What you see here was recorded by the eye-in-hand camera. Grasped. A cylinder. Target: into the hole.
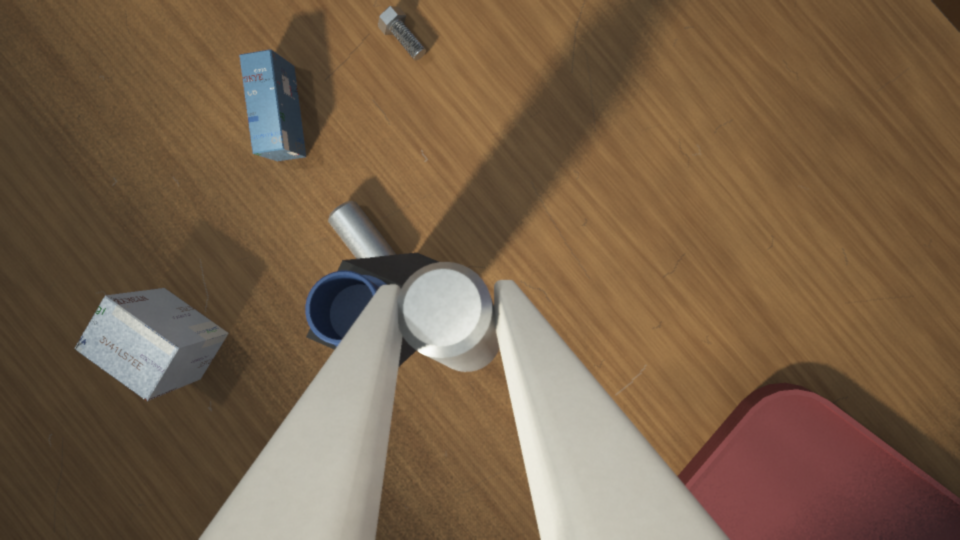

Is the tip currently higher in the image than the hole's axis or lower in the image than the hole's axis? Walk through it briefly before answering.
Tip at x=467, y=337, hole at x=342, y=307
Gap along the axis ≈ 9.5 mm
Pushed straight in, it lands at x=468, y=338
Its miss has a component of 31.7 px down in the image
Scale that way ≈ 3.72 px/mm
Offset = 31.7 / 3.72 = 8.5 mm
Final answer: lower
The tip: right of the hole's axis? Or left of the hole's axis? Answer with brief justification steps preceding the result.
Tip at x=467, y=337, hole at x=342, y=307
Gap along the axis ≈ 9.5 mm
Pushed straight in, it lands at x=468, y=338
Its miss has a component of 127.6 px right
Scale that way ≈ 3.7 px/mm
Offset = 127.6 / 3.7 = 34.5 mm
Final answer: right
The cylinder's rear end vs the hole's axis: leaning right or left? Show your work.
Tip at x=467, y=337
30 mm back along its center line: x=451, y=317
If it were straight, that would be at x=462, y=330
The difference has a component of 11.2 px left
At about 5.13 px/mm, that's 11.2 / 5.13 = 2.2 mm
Its rear end leans asin(2.2 / 30) = 4° that way, so its tip points right
Final answer: left
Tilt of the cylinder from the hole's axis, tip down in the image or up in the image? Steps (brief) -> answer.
Tip at x=467, y=337
30 mm back along its center line: x=451, y=317
If it were straight, that would be at x=462, y=330
The difference has a component of 13.0 px up in the image
At about 5.15 px/mm, that's 13.0 / 5.15 = 2.5 mm
Its rear end leans asin(2.5 / 30) = 5° that way, so its tip points down in the image
Final answer: down
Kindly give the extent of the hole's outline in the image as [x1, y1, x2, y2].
[309, 274, 374, 340]
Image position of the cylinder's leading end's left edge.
x=440, y=337
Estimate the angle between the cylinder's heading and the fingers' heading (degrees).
37
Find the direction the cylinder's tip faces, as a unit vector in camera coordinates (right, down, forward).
[0.09, 0.25, 0.96]
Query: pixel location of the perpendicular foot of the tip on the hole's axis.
x=331, y=303
